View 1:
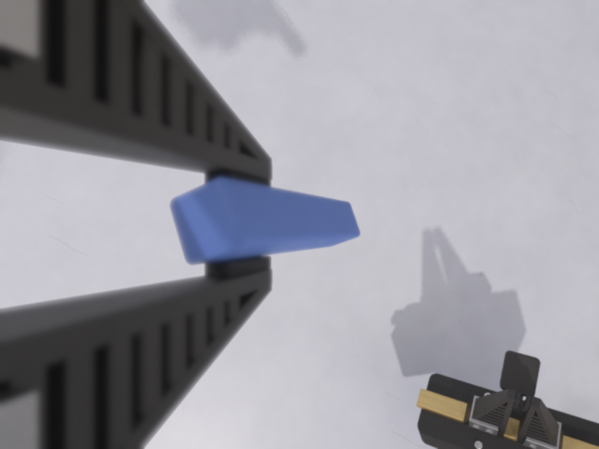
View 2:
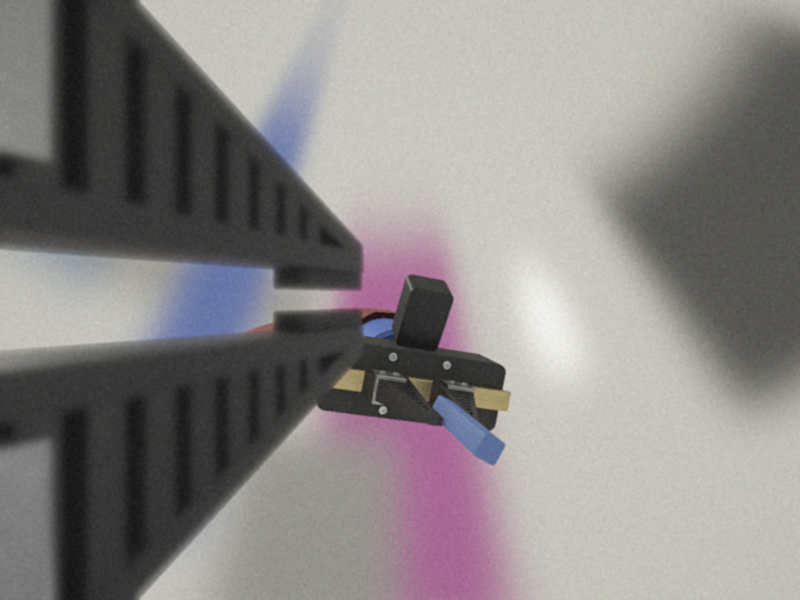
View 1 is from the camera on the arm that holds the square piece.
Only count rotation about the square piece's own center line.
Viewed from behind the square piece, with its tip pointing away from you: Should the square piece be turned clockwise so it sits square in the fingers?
yes

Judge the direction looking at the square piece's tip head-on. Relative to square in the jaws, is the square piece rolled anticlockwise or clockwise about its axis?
clockwise

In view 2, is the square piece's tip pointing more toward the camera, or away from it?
toward

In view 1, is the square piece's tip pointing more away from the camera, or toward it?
away

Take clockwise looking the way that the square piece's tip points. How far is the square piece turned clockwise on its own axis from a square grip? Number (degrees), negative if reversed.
-20

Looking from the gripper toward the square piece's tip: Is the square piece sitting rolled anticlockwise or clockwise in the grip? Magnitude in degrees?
20° anticlockwise
